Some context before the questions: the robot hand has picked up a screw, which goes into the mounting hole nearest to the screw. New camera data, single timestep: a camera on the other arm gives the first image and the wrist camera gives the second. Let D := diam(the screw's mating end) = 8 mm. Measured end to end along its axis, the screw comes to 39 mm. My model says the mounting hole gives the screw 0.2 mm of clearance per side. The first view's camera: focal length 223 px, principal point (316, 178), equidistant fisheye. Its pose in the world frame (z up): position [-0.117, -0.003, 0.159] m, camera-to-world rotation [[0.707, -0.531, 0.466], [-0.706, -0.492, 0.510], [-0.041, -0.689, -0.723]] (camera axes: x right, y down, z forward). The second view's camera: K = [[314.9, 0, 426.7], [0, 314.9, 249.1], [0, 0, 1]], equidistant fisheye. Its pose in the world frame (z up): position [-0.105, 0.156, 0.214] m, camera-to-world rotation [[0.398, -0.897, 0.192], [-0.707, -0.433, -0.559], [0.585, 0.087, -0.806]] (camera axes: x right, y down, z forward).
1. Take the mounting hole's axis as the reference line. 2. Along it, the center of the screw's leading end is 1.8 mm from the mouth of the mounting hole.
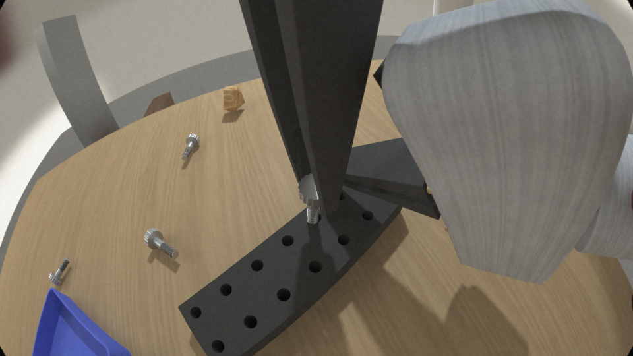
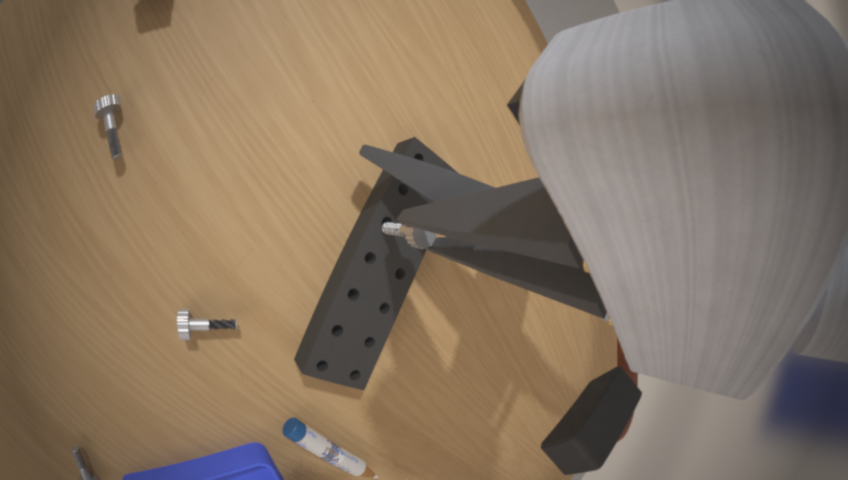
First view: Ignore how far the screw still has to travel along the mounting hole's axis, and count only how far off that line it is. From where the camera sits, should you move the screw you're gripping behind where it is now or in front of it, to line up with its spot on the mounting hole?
Behind

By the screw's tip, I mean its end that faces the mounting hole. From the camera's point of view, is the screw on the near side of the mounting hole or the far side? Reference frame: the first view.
The near side.

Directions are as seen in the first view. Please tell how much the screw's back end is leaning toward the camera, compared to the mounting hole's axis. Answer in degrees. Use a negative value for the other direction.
4

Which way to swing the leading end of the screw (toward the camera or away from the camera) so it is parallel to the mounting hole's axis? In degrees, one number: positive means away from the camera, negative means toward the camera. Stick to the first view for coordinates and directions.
-4

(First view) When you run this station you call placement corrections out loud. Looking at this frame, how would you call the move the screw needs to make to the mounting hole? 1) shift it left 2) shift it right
2
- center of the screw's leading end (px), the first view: (312, 219)
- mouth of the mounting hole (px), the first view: (315, 217)
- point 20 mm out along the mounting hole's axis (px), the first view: (314, 200)
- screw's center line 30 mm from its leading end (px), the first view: (314, 195)
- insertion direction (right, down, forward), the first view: [0.04, 0.69, 0.72]
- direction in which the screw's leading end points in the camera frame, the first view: [-0.05, 0.64, 0.77]
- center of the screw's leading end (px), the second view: (387, 228)
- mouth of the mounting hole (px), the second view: (387, 222)
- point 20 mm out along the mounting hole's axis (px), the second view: (402, 223)
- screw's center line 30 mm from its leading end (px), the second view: (415, 231)
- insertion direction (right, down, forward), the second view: [-0.58, -0.09, 0.81]
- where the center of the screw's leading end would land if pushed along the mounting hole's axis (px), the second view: (385, 228)
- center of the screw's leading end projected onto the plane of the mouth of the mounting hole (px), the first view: (312, 221)
